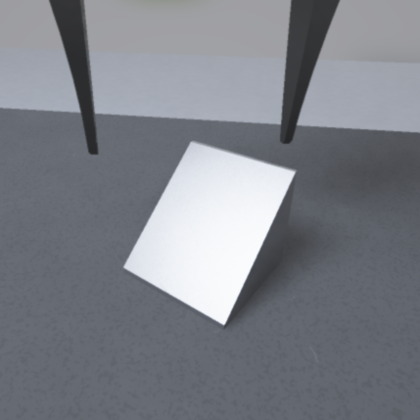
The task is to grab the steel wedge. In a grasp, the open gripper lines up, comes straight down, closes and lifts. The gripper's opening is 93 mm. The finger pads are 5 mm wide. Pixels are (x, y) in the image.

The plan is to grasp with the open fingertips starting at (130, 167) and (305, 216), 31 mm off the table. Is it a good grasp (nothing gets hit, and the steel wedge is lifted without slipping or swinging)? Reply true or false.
true
